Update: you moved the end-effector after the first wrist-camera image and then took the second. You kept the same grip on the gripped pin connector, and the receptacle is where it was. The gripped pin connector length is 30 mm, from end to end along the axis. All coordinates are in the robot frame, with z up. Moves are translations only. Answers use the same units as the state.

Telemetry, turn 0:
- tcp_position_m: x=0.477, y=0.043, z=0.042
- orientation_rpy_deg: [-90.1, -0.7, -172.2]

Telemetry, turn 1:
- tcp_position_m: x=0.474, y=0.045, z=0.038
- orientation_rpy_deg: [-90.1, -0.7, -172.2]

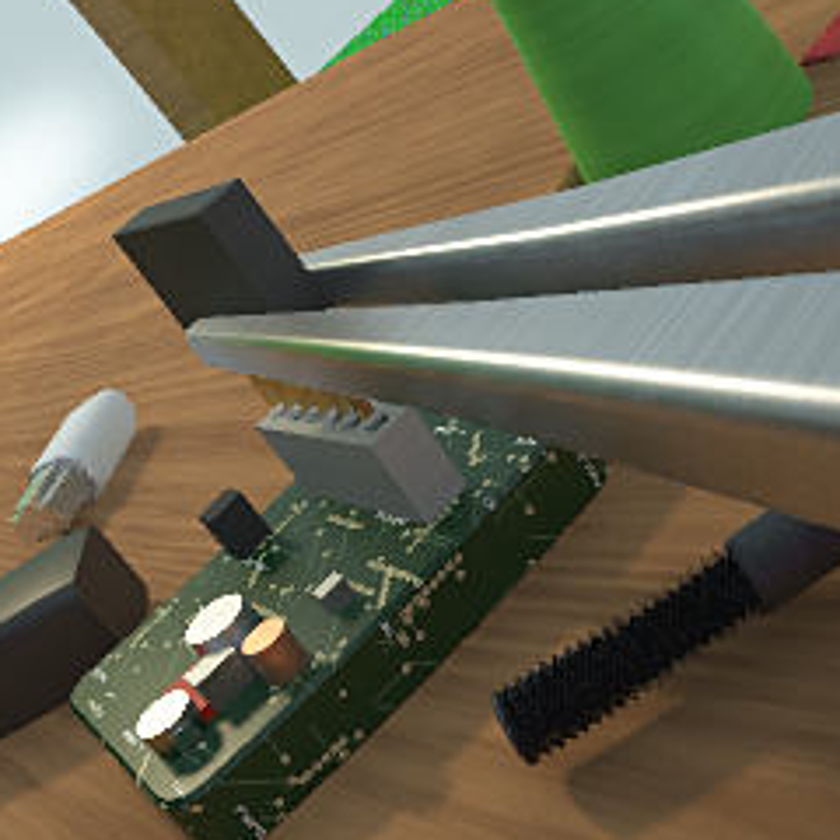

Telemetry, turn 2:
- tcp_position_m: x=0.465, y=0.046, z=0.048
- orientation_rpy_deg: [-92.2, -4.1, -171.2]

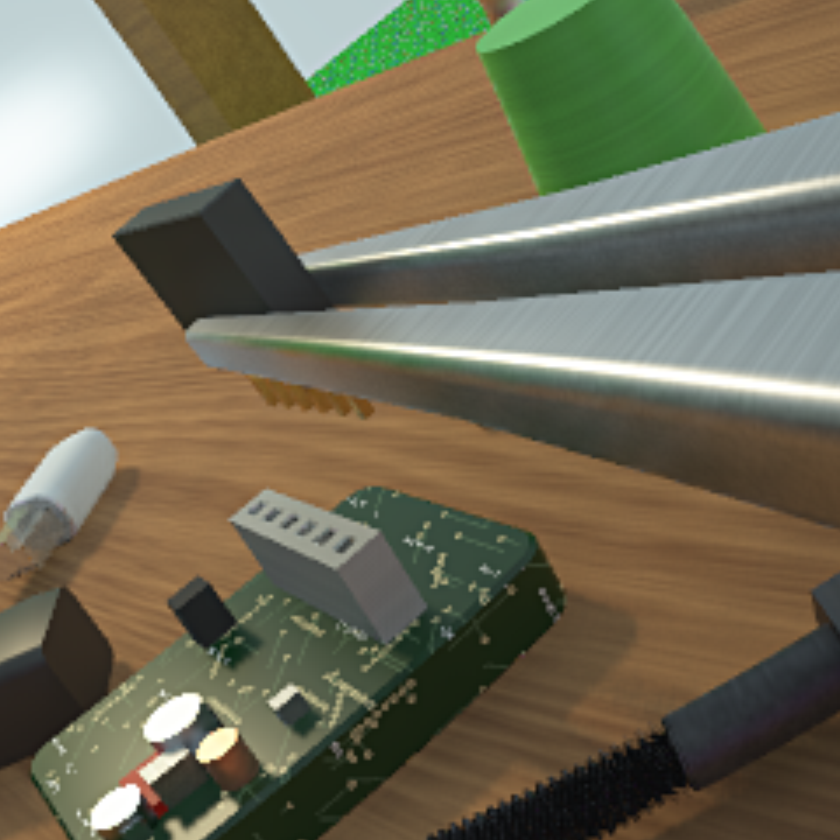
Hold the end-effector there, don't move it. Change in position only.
x=0.000, y=0.000, z=0.000
